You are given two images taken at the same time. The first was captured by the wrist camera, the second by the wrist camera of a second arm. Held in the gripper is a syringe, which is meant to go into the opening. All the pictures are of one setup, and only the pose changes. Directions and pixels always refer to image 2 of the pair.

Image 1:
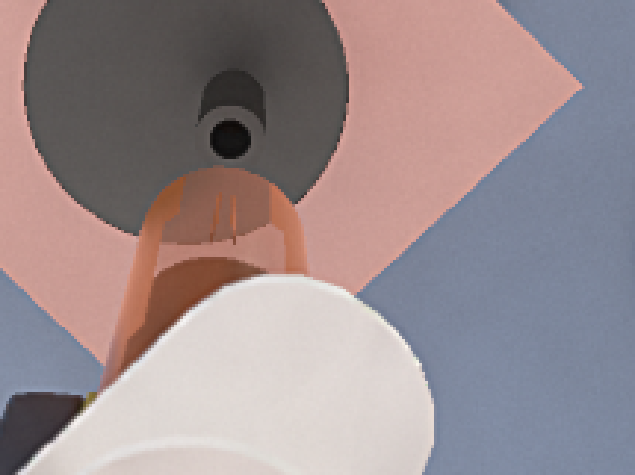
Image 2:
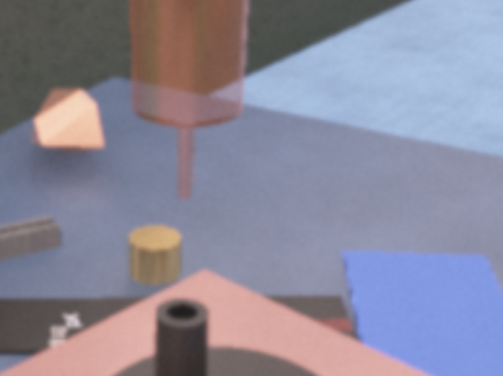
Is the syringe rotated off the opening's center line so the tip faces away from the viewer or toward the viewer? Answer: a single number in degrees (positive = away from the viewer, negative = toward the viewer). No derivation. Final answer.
0.0
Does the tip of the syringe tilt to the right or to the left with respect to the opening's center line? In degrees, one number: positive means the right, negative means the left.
0.0
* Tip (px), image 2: x=184, y=196

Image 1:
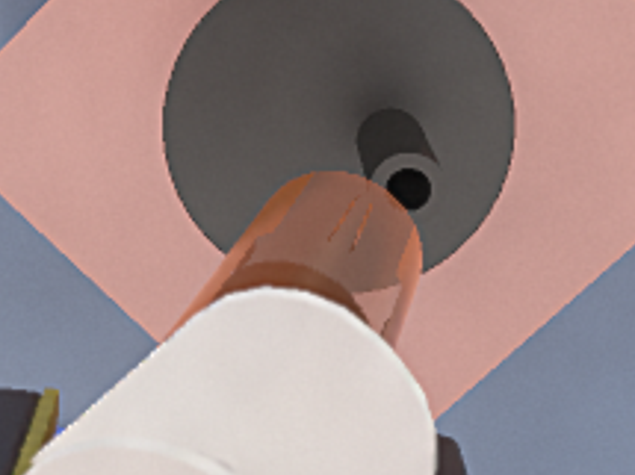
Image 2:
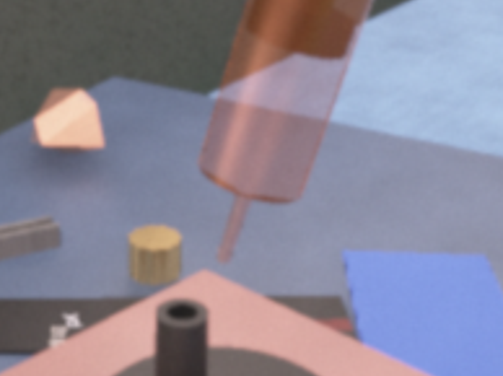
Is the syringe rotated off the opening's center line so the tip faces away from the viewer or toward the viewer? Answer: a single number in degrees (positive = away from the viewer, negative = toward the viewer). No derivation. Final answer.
-1.4
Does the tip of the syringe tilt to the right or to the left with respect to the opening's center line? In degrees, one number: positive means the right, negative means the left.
-14.2
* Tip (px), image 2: x=222, y=260

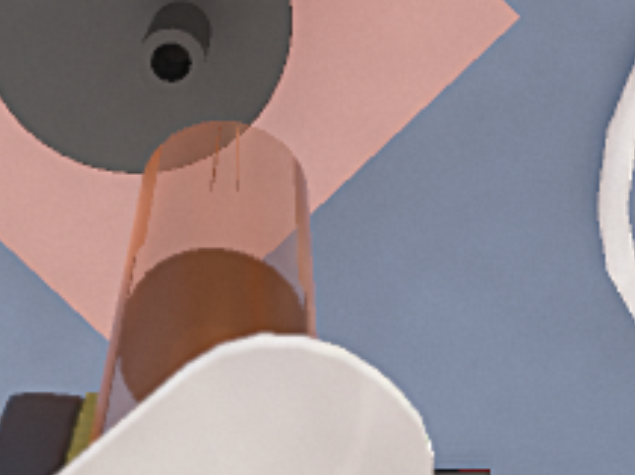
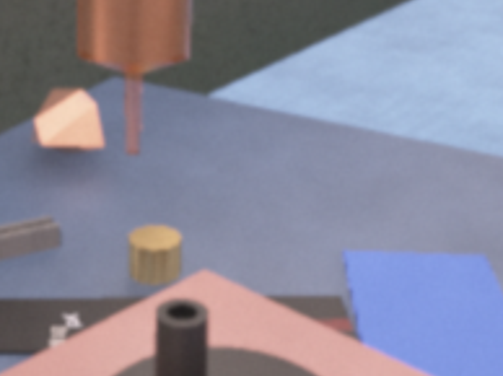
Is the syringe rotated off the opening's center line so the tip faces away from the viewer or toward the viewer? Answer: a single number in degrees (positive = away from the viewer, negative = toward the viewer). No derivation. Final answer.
-10.1
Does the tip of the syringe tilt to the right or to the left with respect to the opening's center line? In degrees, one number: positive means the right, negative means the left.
-0.4
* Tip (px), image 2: x=132, y=153

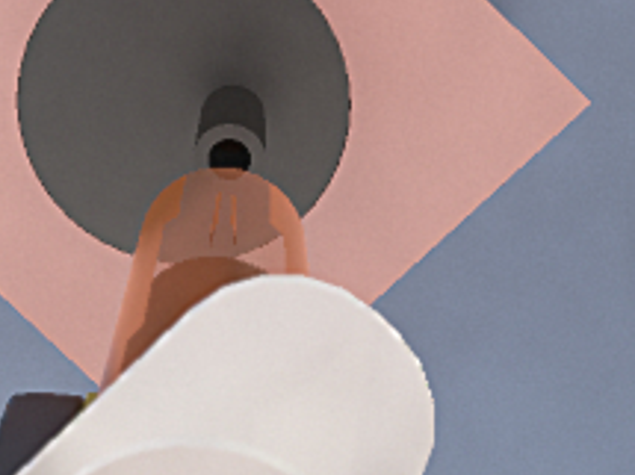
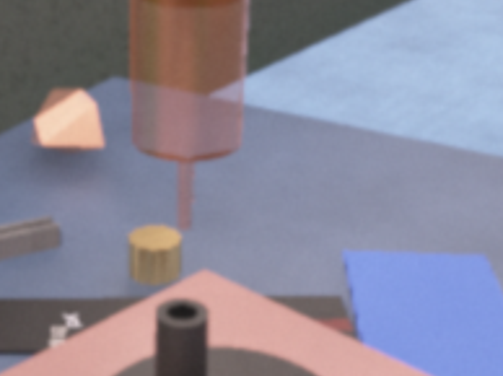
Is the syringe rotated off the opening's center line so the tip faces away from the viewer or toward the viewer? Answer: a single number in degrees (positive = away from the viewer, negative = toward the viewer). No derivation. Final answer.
0.0
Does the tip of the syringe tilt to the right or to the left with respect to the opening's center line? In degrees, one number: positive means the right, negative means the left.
0.0
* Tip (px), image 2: x=184, y=227

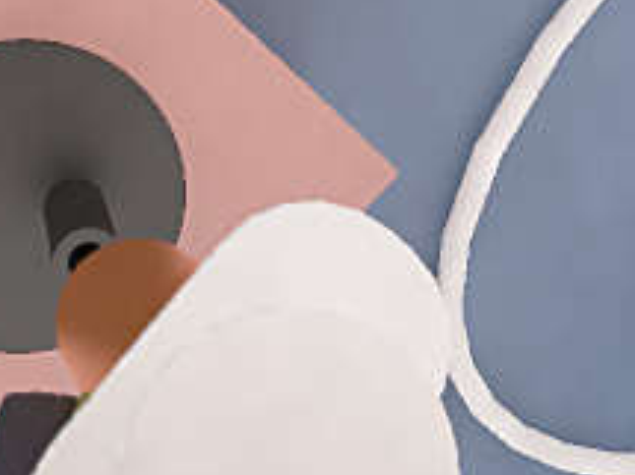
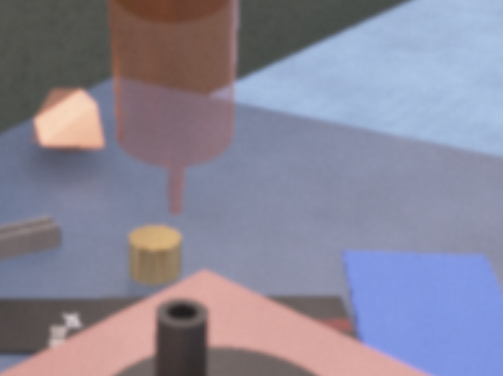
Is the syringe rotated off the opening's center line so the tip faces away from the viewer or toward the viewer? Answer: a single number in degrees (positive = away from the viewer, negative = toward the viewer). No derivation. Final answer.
14.7
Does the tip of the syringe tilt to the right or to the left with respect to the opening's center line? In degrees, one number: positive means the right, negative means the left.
1.3
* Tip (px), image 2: x=175, y=210

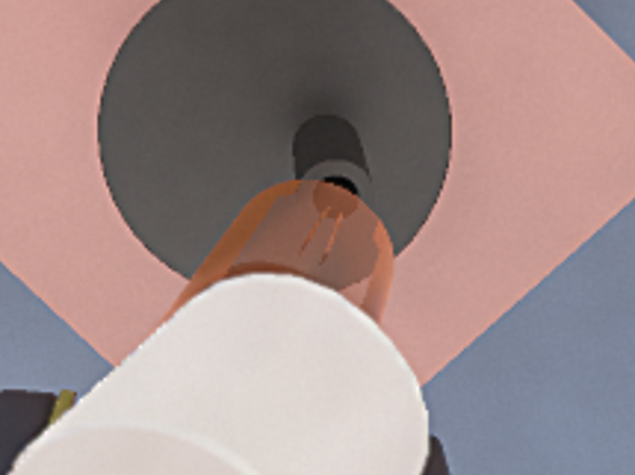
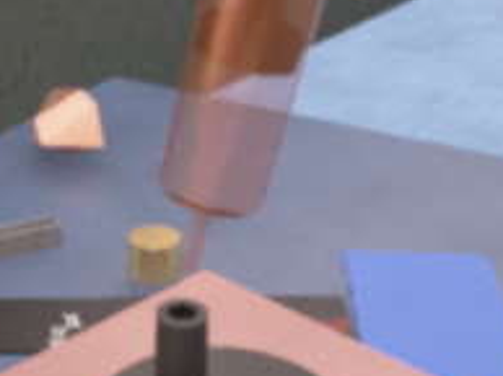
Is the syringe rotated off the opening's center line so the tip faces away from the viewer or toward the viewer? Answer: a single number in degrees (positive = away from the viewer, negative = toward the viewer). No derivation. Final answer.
1.1
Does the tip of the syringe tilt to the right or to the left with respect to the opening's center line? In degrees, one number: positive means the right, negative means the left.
-11.7
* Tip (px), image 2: x=188, y=270
